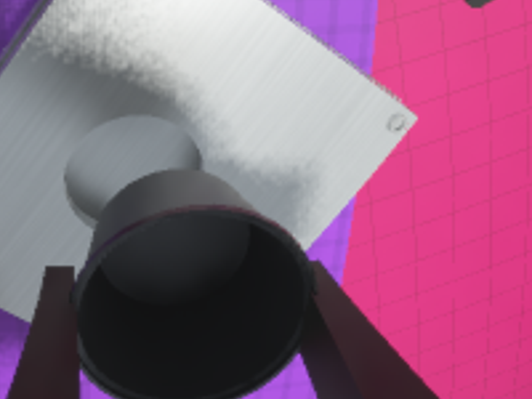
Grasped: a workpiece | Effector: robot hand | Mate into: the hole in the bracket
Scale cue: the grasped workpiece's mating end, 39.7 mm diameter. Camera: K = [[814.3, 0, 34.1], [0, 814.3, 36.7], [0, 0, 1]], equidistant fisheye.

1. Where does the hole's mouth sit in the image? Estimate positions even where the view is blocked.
(134, 179)

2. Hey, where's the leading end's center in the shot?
(173, 240)

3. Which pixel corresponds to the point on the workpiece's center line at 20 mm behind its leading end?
(185, 286)

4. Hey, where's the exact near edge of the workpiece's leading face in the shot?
(156, 171)

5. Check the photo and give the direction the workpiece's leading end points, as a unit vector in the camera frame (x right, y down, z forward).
[0.01, -0.29, 0.96]

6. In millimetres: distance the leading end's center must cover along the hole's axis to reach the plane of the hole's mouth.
45.5 mm

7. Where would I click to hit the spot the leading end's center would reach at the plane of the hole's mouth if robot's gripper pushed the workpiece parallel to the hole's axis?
(149, 155)

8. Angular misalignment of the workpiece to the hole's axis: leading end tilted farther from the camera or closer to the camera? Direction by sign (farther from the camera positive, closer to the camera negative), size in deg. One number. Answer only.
2.4

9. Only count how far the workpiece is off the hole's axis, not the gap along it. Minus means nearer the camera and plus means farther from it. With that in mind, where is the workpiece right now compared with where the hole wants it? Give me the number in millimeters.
-6.5 mm

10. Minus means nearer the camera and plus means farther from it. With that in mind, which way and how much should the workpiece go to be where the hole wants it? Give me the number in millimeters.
+6.5 mm

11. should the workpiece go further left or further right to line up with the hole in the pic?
further left

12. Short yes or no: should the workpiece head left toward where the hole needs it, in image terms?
Yes
